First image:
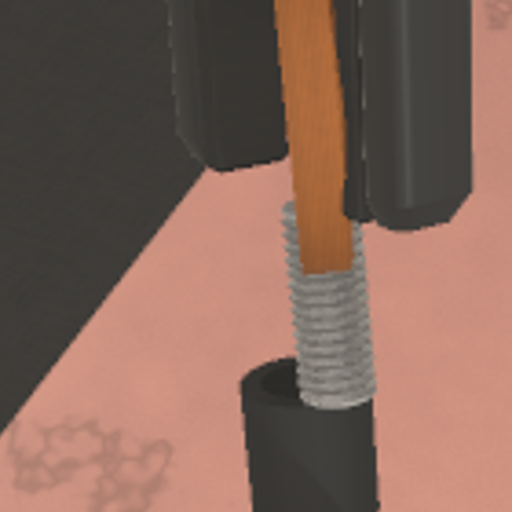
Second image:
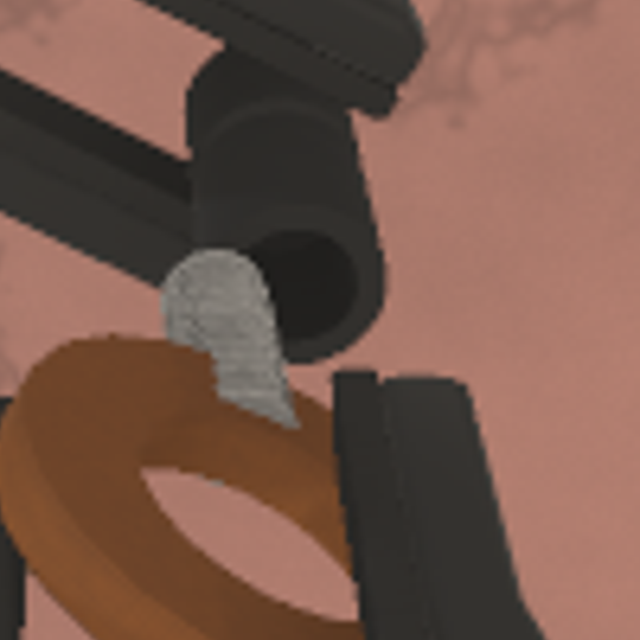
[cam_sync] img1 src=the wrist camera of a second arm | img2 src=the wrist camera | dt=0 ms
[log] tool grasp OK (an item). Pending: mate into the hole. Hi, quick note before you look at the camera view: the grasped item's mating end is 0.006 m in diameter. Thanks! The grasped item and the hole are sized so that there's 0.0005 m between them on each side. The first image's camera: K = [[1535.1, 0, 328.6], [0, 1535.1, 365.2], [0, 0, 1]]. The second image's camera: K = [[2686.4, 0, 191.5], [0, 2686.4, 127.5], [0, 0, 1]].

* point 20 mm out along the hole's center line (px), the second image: (328, 491)
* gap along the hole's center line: 0.2 mm
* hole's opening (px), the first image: (305, 379)
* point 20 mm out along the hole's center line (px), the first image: (284, 126)
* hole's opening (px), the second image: (294, 286)
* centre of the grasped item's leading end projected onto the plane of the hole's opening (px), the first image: (338, 396)
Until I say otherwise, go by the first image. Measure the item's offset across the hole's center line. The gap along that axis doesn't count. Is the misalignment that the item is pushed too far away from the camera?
No
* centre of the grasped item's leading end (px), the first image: (338, 394)
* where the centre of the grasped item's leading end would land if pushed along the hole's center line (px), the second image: (213, 293)
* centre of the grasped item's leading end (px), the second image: (213, 295)
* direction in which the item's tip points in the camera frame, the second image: [-0.08, -0.44, 0.90]
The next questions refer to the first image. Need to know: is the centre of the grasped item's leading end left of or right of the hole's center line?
right
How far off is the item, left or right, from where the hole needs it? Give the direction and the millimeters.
2.4 mm right
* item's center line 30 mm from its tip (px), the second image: (273, 626)
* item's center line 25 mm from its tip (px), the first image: (306, 60)
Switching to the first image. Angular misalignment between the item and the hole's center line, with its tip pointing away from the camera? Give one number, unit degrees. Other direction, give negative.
-2
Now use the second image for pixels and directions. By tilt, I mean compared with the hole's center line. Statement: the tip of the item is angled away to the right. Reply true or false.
false
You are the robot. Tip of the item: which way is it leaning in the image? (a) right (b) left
b
